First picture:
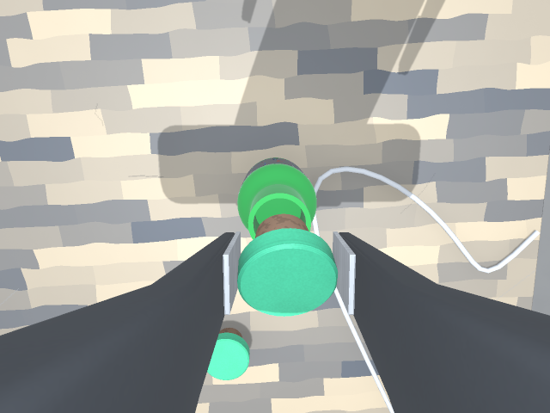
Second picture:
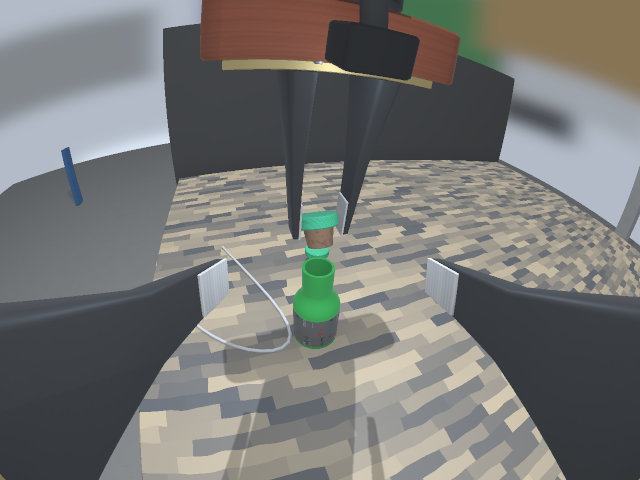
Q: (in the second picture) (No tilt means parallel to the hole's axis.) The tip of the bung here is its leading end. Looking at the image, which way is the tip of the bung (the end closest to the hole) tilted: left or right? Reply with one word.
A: right
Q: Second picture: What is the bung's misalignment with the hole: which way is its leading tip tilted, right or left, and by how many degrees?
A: Right, 9 degrees
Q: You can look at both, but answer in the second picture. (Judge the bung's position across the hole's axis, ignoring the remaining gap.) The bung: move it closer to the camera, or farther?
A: Farther
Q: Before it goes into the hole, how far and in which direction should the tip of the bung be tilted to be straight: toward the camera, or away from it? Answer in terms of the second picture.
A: 20° away from the camera
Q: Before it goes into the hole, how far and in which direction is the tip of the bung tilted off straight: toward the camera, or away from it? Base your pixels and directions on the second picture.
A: 20° toward the camera
